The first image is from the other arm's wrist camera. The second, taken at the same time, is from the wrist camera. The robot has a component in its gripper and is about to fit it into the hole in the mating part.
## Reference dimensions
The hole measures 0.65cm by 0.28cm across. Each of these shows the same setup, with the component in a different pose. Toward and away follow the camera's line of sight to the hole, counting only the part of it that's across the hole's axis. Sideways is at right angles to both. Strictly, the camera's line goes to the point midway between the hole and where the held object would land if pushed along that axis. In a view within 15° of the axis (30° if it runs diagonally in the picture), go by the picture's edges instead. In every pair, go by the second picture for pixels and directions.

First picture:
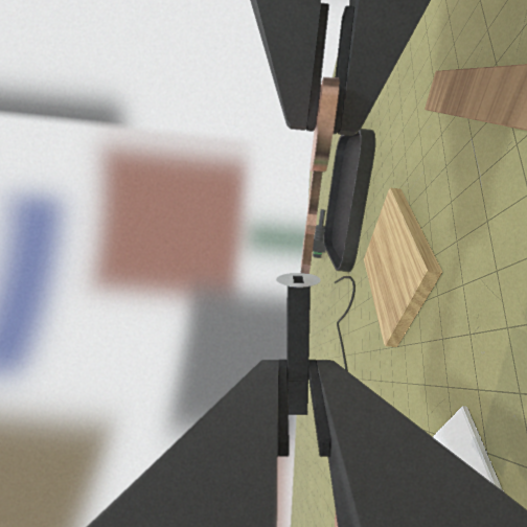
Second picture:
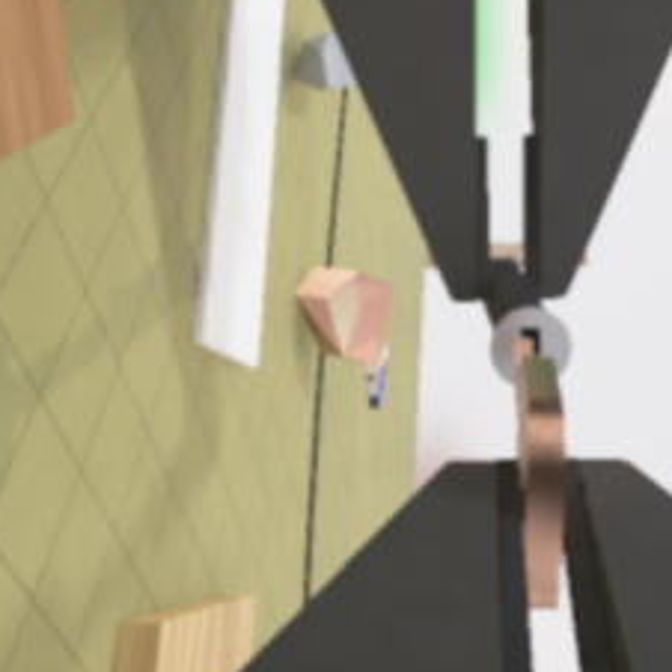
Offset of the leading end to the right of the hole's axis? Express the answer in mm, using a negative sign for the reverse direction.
-1.4

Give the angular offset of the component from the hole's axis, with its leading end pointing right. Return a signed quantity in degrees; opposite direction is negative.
6

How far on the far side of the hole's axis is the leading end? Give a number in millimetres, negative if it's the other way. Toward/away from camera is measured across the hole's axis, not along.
-1.0

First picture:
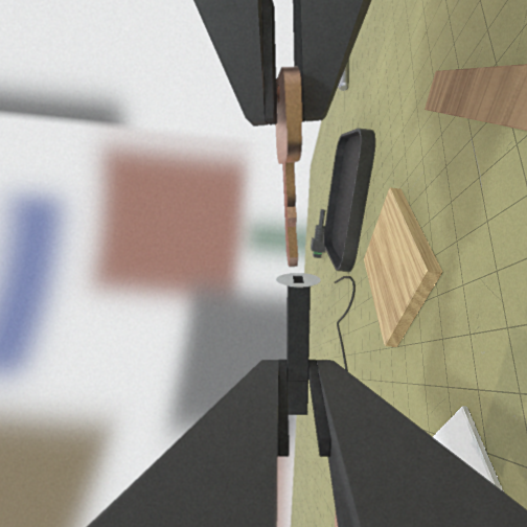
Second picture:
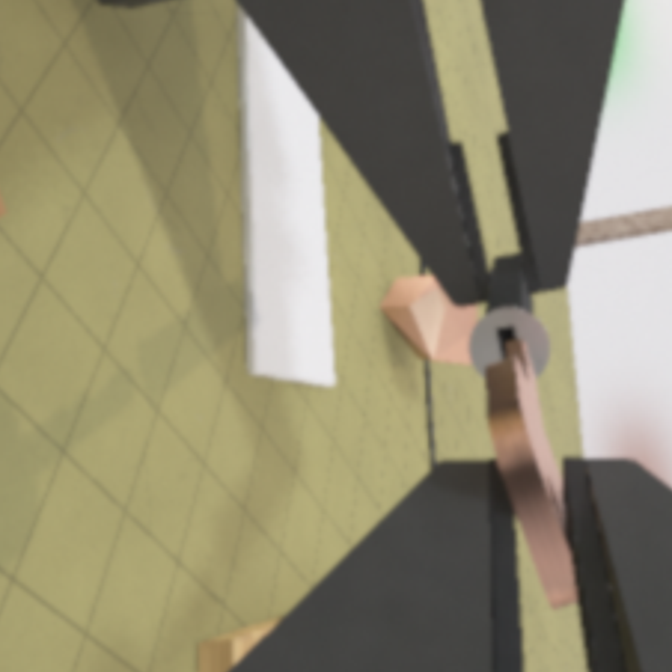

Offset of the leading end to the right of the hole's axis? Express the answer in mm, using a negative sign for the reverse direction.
1.4

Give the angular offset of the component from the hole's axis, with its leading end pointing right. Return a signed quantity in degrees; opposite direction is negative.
-3

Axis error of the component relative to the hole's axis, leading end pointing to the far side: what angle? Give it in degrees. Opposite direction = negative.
1

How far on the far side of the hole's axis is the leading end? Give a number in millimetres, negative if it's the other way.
-0.9

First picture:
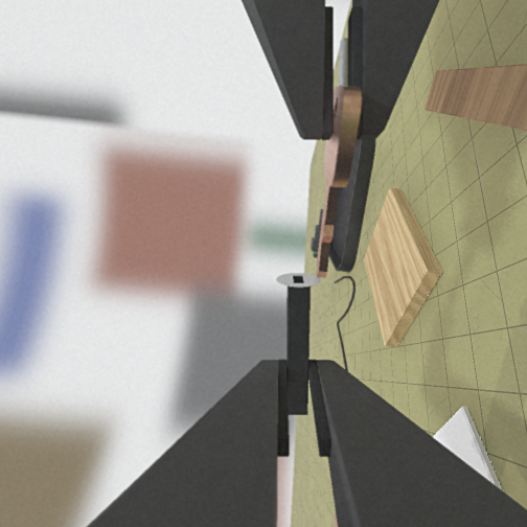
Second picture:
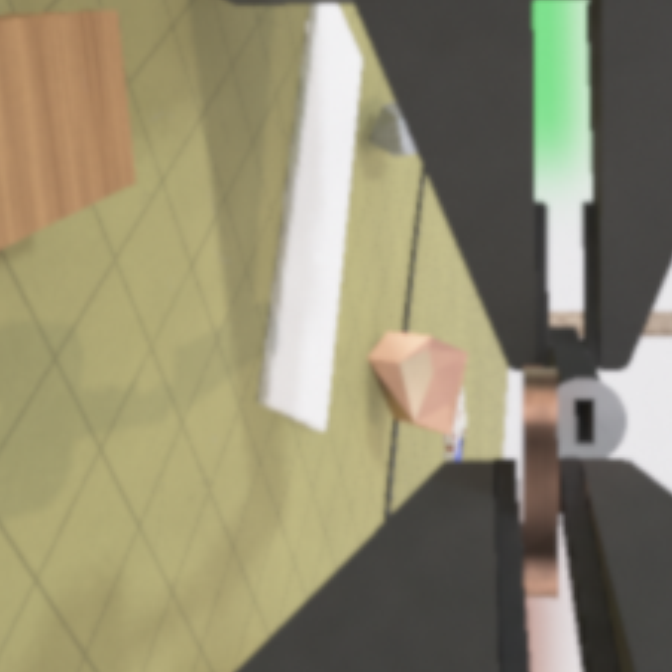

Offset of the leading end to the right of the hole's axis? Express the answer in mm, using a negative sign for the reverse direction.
-6.6

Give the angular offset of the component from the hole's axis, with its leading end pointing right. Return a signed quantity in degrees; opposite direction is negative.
0

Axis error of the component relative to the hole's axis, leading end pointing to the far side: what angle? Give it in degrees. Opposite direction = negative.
14

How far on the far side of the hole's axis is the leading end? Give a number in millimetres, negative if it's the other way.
0.3

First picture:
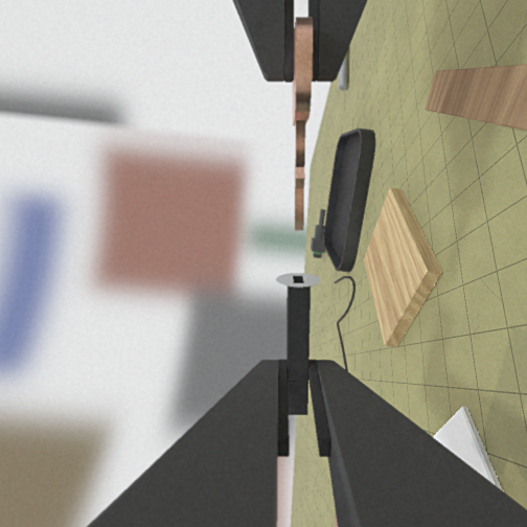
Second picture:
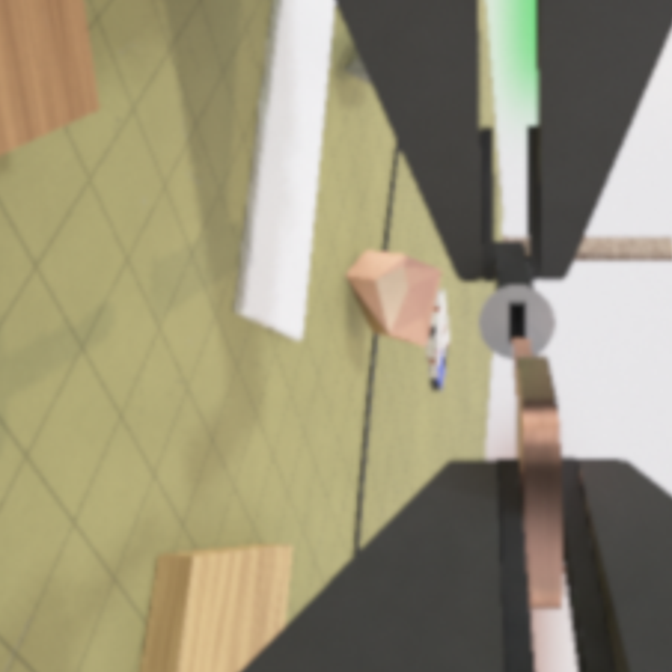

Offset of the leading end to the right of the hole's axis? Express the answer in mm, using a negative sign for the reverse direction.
0.0

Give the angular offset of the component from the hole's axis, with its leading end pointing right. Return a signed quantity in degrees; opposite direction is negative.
0

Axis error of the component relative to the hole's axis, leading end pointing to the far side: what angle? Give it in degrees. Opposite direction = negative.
0

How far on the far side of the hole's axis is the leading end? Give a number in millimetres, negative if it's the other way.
0.0

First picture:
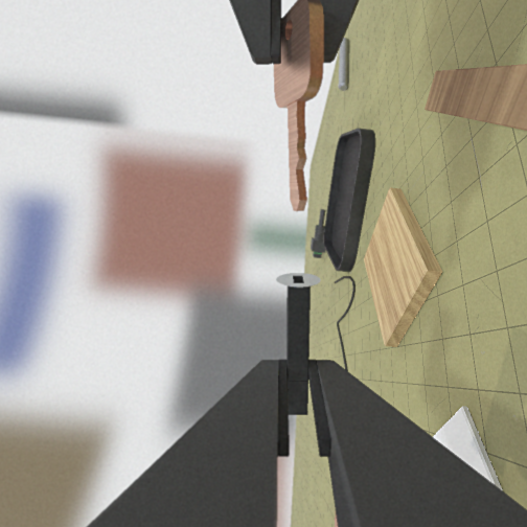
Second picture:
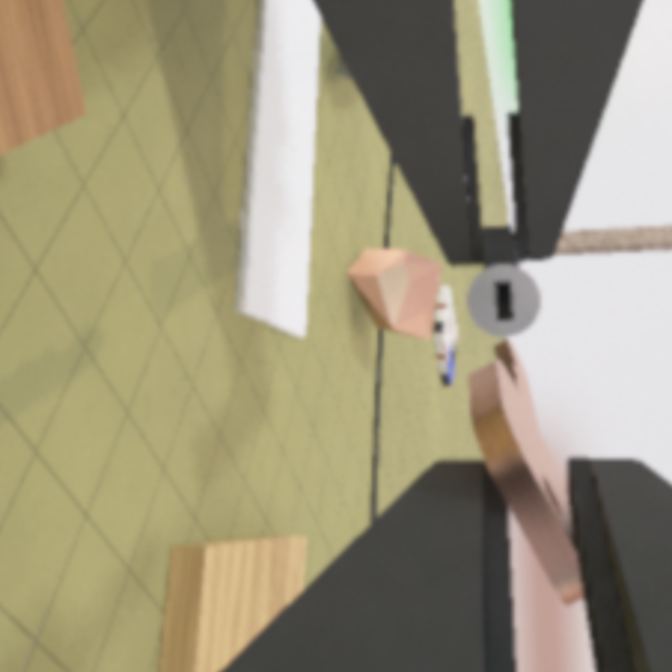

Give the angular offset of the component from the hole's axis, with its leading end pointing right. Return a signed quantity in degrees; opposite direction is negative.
-2

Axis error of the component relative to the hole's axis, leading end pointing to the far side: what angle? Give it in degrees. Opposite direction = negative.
0

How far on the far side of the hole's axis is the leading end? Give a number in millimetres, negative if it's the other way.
2.2
